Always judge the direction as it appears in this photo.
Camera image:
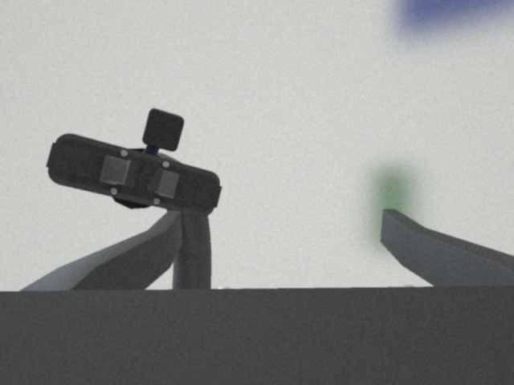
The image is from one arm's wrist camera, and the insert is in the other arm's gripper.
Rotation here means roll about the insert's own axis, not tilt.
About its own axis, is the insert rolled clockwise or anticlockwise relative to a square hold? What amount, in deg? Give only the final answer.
clockwise, 19°
